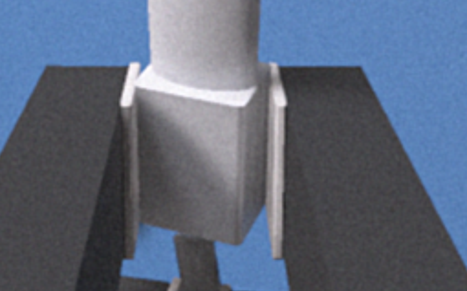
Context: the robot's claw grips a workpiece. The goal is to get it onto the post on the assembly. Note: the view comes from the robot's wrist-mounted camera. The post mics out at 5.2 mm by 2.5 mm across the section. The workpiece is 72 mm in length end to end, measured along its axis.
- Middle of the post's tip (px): [192, 234]
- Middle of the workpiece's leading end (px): [203, 212]
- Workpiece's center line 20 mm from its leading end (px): [203, 57]
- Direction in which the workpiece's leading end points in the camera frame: [0.00, 0.85, 0.53]

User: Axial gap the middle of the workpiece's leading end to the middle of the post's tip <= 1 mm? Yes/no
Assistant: No
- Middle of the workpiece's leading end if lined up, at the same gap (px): [186, 198]
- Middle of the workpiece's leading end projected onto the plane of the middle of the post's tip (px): [209, 249]
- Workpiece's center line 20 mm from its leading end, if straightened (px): [179, 61]

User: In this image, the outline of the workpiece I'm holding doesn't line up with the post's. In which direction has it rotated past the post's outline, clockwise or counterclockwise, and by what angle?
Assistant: Clockwise, 2.7°.

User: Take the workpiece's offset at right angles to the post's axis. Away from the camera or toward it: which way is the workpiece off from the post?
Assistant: toward

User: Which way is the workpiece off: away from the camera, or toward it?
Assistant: toward

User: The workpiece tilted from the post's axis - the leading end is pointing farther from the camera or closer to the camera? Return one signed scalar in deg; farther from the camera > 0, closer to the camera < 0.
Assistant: -0.8

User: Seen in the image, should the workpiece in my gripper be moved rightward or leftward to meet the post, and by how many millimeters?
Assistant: Leftward, 1.7 mm

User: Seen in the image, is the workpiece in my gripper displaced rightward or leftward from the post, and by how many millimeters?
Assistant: Rightward, 1.7 mm

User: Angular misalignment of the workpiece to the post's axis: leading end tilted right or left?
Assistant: Left

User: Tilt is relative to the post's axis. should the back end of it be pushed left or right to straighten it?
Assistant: left

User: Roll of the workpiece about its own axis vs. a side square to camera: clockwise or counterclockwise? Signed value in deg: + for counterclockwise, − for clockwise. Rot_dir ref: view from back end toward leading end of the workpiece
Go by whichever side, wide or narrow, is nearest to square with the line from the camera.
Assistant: -21.3

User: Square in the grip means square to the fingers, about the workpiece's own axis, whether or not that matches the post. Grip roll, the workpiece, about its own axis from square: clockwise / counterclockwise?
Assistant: Clockwise
